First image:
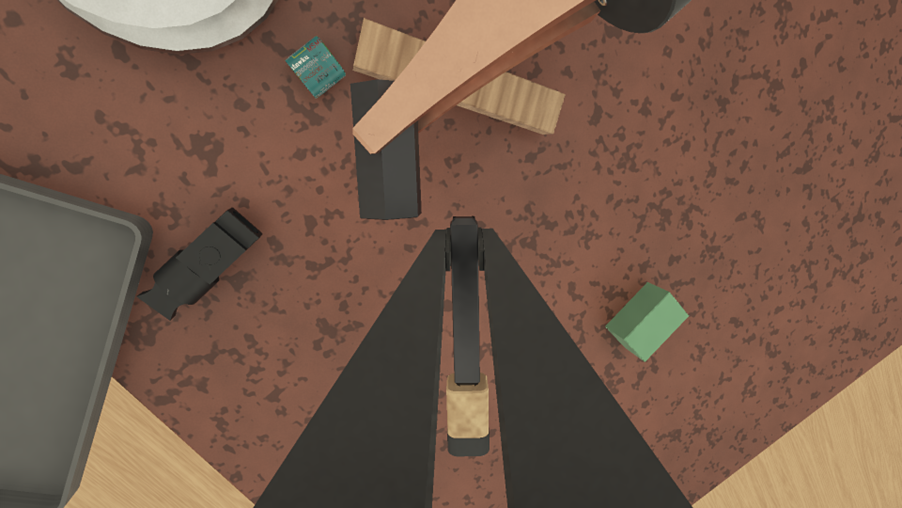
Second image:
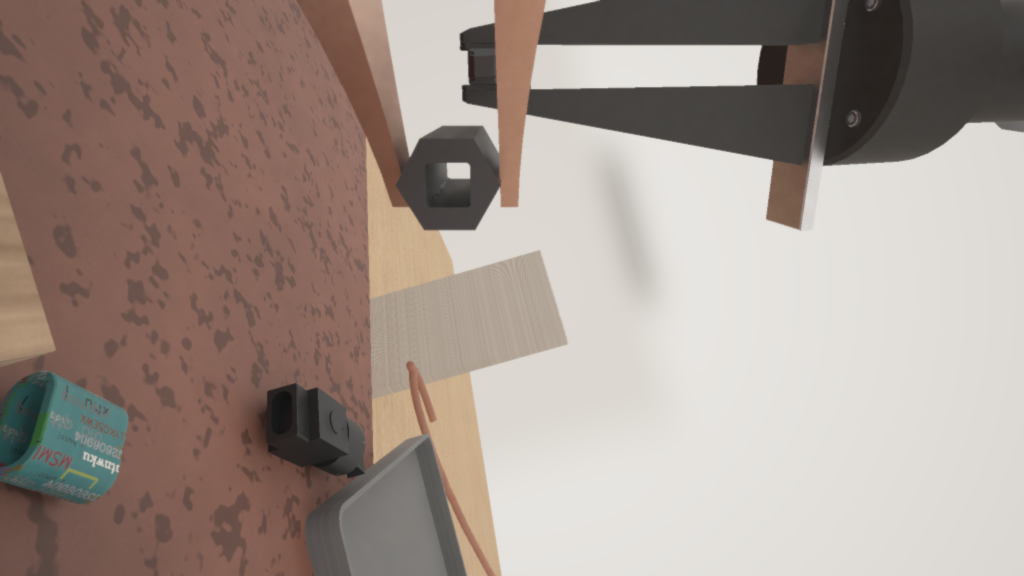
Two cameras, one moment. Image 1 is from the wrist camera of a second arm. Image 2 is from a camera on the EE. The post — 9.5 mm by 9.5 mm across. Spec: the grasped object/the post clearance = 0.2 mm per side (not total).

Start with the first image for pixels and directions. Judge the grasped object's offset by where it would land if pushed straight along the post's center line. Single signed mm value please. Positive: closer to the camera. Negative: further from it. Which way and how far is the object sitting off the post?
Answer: -9.1
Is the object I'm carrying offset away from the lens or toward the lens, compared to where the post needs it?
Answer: It's offset away from the lens.
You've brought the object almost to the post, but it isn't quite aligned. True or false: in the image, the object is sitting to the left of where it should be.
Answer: True
